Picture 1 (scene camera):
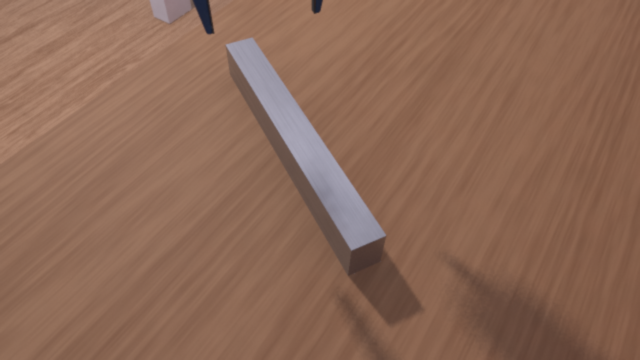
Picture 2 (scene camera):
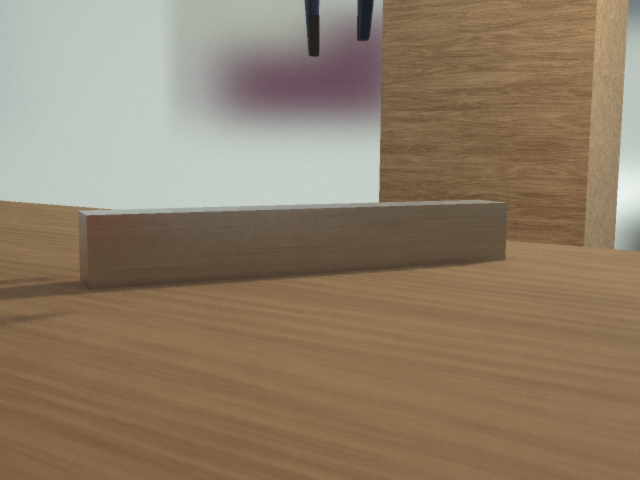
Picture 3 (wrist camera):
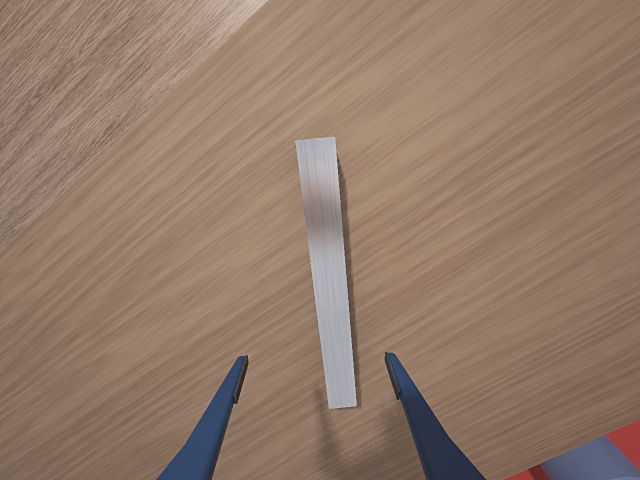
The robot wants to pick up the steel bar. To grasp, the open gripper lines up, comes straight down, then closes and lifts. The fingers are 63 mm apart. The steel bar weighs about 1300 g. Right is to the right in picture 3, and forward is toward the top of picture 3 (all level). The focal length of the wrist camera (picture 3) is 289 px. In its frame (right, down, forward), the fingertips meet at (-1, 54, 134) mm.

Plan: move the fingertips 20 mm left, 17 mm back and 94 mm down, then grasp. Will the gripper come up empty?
Yes

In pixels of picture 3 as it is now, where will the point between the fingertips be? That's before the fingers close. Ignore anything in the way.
(290, 288)

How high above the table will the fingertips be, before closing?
15 mm

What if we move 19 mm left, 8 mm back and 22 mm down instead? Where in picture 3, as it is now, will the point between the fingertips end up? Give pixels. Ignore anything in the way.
(280, 339)

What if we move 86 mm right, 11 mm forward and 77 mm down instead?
(437, 263)

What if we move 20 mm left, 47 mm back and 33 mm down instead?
(285, 380)

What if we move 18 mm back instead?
(316, 386)
